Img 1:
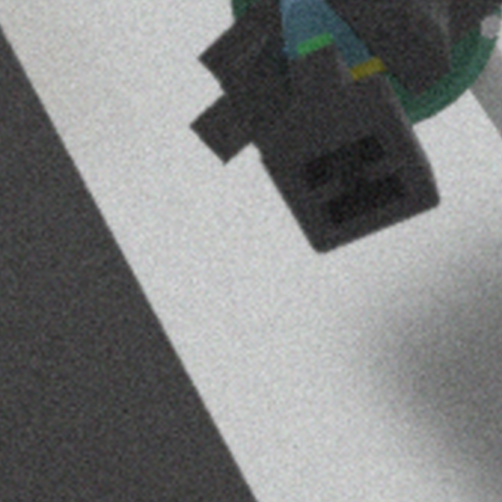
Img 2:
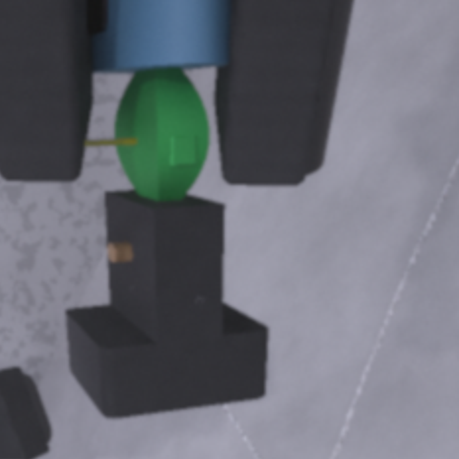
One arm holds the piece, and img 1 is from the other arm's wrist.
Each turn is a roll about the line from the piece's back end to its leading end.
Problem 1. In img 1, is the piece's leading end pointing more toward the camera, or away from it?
Toward
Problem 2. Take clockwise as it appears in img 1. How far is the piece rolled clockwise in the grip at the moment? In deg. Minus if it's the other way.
18
